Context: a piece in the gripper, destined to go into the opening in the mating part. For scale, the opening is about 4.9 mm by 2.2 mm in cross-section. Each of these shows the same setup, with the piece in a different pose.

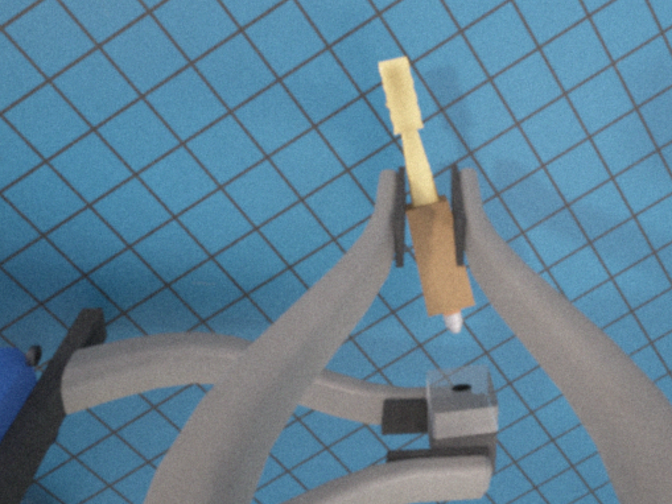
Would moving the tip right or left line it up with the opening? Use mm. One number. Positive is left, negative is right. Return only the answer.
-1.3

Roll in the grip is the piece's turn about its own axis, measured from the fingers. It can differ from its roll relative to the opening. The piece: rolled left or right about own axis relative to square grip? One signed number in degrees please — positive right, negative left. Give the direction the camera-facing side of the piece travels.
4

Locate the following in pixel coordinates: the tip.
(456, 332)

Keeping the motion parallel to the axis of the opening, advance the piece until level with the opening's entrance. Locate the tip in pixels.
(456, 370)

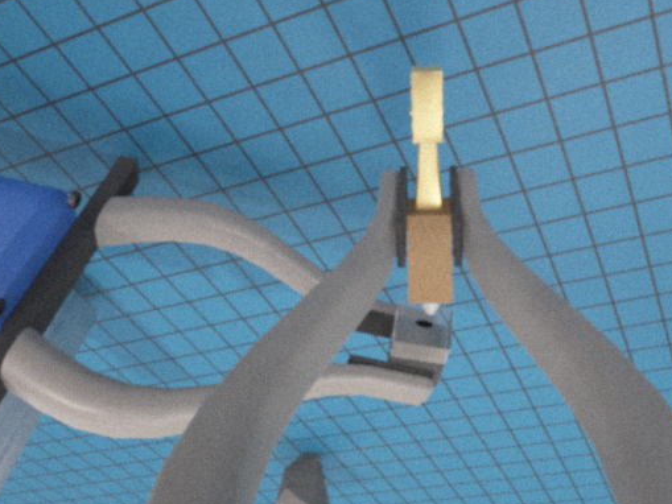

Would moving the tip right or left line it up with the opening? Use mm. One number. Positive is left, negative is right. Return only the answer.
0.9

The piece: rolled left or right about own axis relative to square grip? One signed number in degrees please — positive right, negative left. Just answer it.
0

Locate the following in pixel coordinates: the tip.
(430, 313)

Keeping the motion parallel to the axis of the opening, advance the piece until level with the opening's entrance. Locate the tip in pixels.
(424, 334)

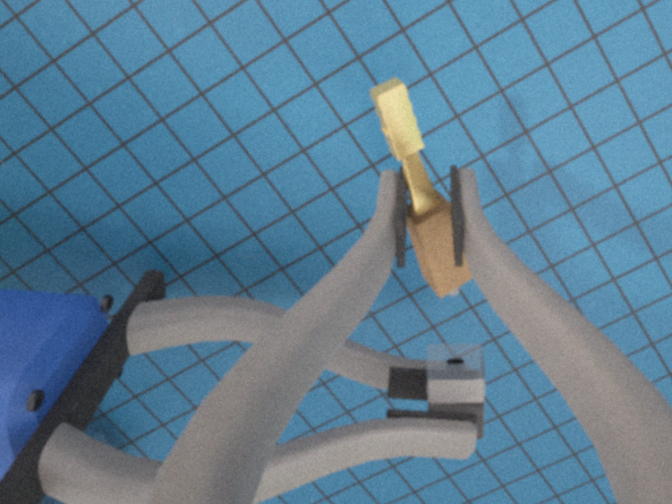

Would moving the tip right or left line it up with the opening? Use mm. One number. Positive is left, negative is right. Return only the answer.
0.0

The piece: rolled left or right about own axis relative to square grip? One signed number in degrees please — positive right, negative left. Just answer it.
29

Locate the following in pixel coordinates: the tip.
(455, 294)

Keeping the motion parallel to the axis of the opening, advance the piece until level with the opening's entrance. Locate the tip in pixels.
(455, 347)

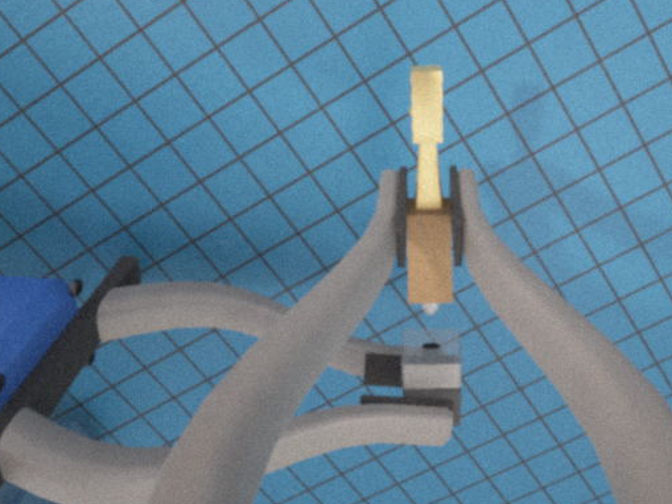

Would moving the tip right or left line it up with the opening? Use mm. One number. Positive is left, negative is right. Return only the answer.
0.0

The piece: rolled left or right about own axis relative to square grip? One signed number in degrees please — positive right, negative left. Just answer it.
0

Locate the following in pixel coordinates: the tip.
(430, 313)

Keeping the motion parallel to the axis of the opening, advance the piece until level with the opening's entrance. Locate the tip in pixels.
(431, 345)

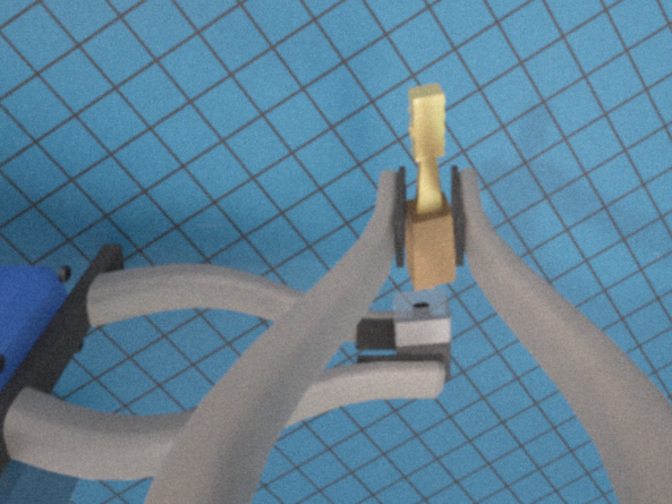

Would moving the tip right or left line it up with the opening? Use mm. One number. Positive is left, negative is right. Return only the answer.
2.8

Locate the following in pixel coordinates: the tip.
(430, 288)

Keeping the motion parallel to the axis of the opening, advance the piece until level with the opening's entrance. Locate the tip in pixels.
(431, 311)

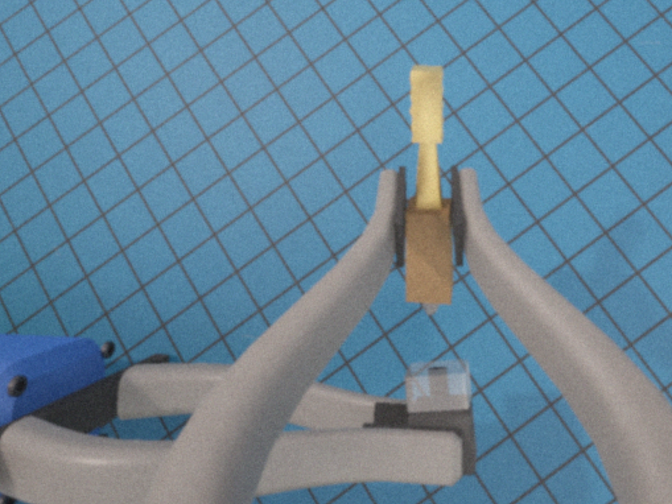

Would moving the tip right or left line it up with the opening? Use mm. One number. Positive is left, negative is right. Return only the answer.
-0.3

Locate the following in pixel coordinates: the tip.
(430, 313)

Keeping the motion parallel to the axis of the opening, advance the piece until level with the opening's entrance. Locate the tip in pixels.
(436, 369)

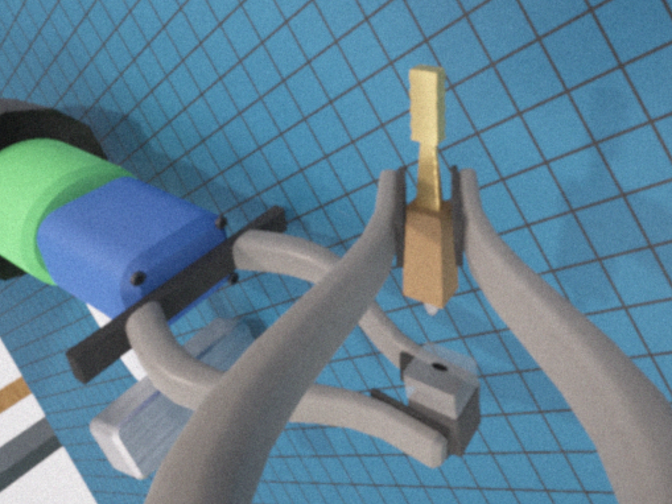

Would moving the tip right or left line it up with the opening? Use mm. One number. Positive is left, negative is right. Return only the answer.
-0.4

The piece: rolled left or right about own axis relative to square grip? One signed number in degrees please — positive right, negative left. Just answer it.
-29

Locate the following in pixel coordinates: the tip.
(431, 313)

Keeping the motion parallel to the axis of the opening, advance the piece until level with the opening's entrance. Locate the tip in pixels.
(436, 352)

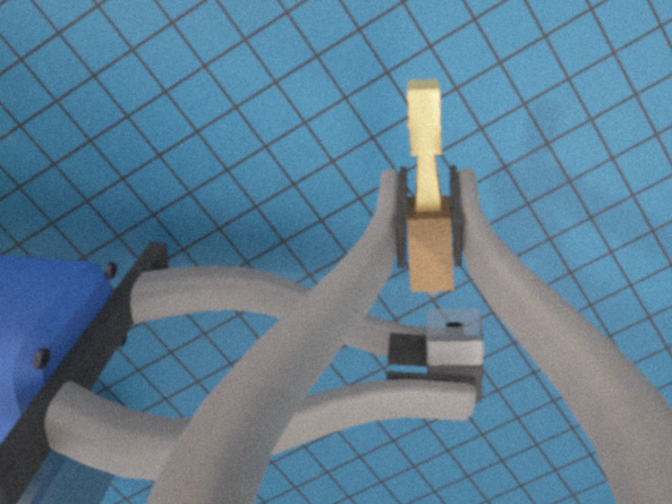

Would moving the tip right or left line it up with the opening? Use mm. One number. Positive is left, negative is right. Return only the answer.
-5.8

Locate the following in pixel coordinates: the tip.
(432, 295)

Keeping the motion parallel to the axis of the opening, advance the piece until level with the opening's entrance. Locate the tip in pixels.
(433, 325)
